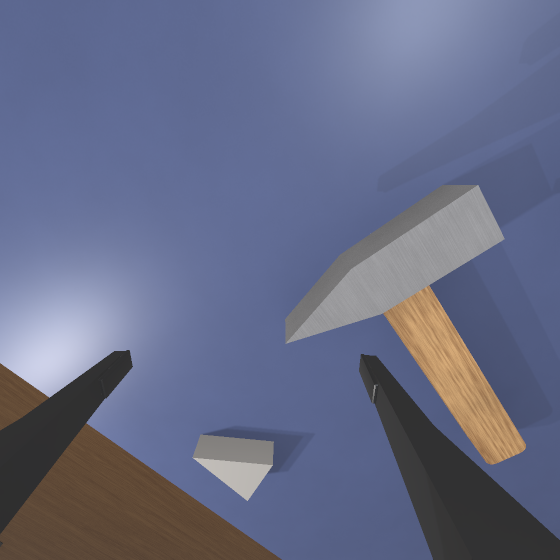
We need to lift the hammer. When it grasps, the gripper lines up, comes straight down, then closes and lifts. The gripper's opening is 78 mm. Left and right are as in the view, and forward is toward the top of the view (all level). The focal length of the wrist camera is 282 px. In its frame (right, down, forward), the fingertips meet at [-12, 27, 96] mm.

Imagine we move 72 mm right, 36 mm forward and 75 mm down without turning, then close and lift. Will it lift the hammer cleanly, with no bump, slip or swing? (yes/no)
no

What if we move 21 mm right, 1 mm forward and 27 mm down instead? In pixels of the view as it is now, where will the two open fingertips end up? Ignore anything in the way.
[212, 319] and [393, 322]

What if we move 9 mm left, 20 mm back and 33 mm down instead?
[155, 353] and [319, 356]
